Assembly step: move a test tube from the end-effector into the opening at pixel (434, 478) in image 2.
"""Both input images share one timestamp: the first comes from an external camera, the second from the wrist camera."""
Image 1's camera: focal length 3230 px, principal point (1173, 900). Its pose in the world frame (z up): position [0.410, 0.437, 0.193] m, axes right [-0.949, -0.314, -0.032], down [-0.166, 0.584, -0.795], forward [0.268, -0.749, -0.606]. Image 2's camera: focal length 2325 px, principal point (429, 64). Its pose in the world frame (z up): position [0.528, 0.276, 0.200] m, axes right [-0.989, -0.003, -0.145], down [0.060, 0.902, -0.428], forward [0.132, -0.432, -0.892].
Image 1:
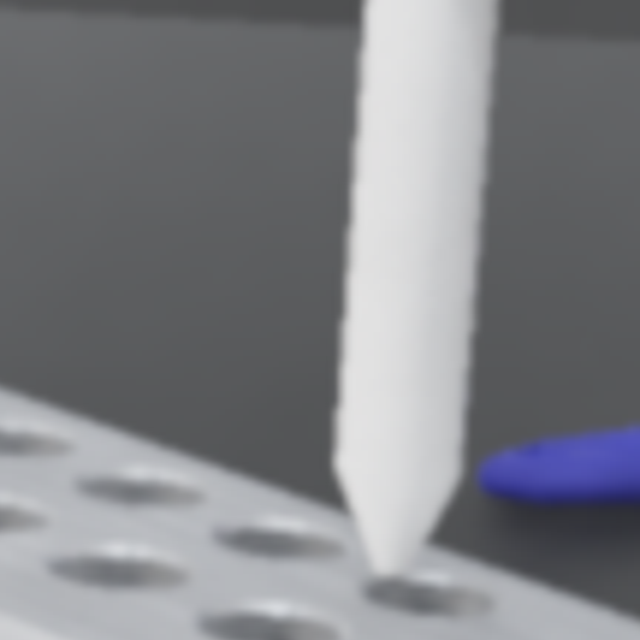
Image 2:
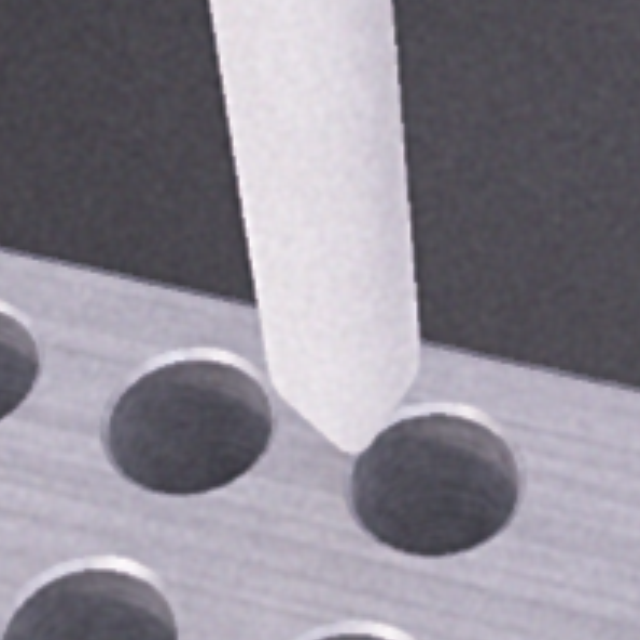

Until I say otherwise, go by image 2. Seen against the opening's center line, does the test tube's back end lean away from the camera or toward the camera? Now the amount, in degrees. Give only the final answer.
0°
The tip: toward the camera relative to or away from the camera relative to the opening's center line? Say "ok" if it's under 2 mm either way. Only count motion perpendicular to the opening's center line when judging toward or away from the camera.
away
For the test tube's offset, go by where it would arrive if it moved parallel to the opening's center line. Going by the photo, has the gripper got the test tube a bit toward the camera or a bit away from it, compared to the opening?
A bit away from the camera, 3.9 mm.
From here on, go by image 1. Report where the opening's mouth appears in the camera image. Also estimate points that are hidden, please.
(430, 594)
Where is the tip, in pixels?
(391, 571)
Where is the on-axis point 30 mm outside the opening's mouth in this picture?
(457, 249)
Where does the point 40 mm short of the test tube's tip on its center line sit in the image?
(424, 109)
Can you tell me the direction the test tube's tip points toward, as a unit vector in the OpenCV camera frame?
[-0.16, 0.92, 0.35]
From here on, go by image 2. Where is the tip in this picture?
(353, 437)
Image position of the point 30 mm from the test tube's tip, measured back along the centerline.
(318, 142)
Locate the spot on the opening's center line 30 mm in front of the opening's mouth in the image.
(411, 184)
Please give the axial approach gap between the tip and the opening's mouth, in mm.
0.1 mm
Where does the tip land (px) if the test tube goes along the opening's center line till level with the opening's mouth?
(354, 438)
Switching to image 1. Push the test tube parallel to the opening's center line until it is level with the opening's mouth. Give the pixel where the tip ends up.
(391, 572)
